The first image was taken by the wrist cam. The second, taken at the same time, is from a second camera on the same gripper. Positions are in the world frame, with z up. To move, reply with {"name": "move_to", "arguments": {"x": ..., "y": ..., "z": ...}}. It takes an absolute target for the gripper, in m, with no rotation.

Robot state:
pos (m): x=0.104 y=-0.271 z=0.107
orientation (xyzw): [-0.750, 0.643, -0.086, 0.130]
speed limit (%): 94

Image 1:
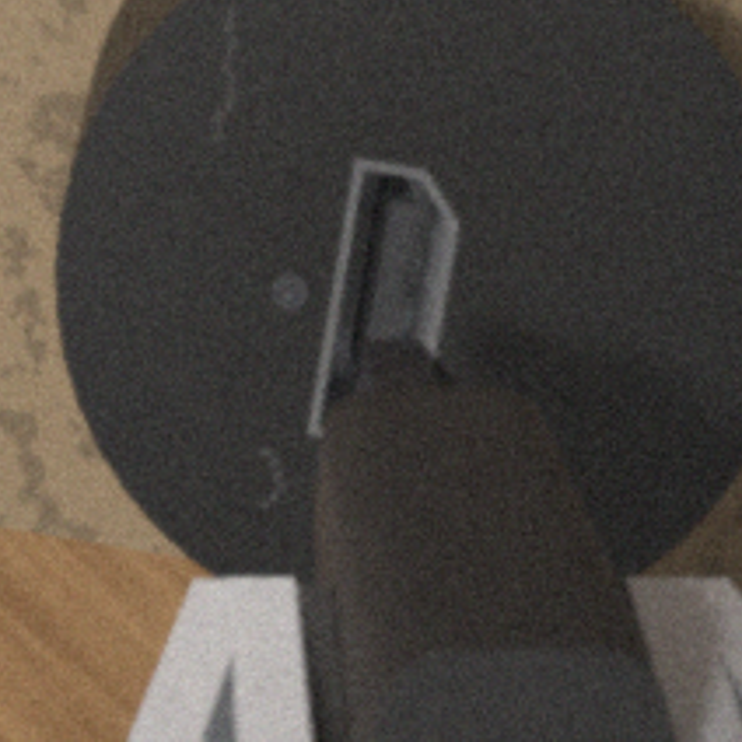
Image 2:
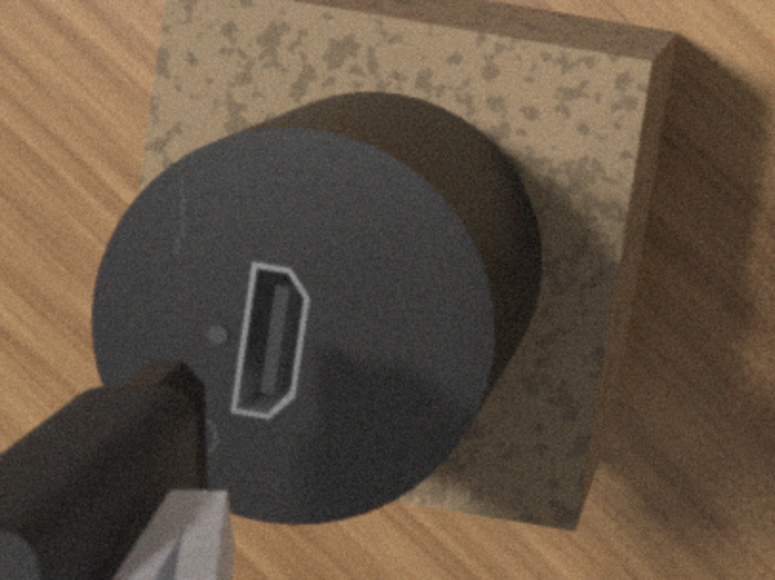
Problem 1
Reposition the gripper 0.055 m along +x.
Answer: {"name": "move_to", "arguments": {"x": 0.159, "y": -0.271, "z": 0.107}}
